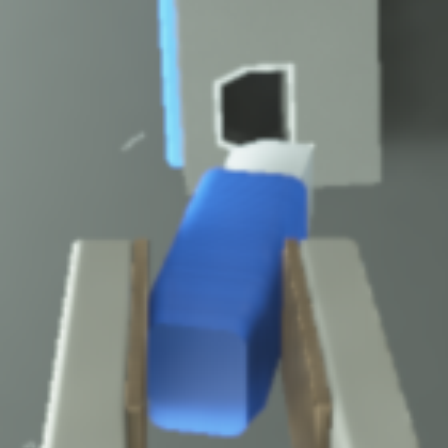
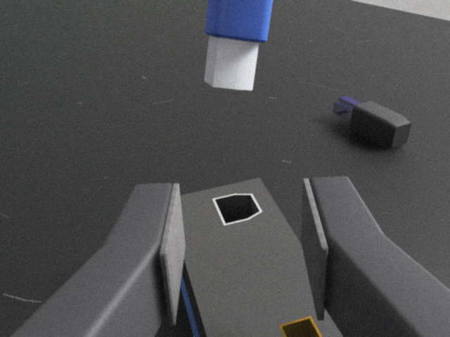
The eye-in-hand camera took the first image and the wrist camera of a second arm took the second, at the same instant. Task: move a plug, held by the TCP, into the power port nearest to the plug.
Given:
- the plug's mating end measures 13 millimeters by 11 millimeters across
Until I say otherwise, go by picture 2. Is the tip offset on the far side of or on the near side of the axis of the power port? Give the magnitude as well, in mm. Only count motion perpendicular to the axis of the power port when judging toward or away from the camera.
Far side, 2 mm
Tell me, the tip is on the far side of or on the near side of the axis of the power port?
Far side
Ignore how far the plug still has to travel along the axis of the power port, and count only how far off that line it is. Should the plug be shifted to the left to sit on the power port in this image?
Yes
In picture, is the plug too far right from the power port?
Yes
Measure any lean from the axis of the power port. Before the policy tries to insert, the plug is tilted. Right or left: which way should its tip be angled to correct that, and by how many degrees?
Right, 13 degrees
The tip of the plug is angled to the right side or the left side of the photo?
It is angled to the left side.
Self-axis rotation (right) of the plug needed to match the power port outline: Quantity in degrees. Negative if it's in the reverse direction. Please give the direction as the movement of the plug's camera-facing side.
+3
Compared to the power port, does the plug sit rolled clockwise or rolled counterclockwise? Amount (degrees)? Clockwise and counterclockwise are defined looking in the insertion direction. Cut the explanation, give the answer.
Clockwise, 3°
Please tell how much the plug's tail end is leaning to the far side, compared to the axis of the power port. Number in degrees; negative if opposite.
+16
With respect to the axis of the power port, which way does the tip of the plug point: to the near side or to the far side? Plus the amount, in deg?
Near side, 16°
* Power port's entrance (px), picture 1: [254, 111]
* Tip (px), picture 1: [272, 182]
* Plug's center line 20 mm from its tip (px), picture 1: [244, 256]
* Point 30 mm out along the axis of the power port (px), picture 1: [273, 156]
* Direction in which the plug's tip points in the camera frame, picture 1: [0.17, -0.47, 0.87]
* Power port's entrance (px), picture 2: [237, 207]
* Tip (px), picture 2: [228, 86]
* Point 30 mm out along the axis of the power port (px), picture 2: [229, 119]
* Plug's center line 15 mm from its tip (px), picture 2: [235, 29]
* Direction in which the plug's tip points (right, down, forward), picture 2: [-0.13, 0.96, 0.27]
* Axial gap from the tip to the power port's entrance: 39 mm
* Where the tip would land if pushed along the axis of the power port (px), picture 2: [239, 203]
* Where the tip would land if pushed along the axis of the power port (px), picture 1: [249, 120]
